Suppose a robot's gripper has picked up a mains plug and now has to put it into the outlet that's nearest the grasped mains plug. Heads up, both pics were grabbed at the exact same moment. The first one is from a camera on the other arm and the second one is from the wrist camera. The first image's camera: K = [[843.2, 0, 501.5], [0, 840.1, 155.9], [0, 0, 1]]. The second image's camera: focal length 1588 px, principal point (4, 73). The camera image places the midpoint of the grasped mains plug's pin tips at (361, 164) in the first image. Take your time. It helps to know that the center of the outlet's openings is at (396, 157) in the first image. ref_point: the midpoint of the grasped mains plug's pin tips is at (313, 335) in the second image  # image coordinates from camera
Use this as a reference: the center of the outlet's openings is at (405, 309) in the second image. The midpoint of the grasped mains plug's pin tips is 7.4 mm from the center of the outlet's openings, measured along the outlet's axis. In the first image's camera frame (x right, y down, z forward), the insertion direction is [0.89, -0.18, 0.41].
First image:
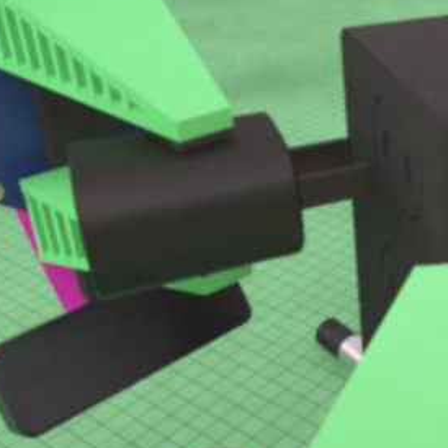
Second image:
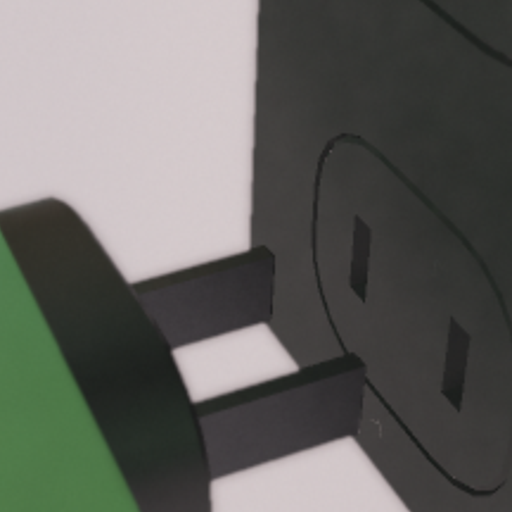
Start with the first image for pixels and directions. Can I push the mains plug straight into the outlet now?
Yes. It's lined up and straight, so slide it straight in.
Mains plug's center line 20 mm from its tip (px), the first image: (257, 185)
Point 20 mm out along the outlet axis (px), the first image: (296, 176)
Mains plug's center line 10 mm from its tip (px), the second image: (187, 372)
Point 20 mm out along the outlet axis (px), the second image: (155, 386)
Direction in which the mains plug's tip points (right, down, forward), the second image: [0.94, -0.22, 0.27]
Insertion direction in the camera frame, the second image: [0.94, -0.23, 0.26]
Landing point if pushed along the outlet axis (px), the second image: (403, 307)
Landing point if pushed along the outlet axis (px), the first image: (396, 157)
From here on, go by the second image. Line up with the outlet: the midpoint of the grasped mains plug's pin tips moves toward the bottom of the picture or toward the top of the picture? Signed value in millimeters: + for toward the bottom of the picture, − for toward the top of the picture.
0.2
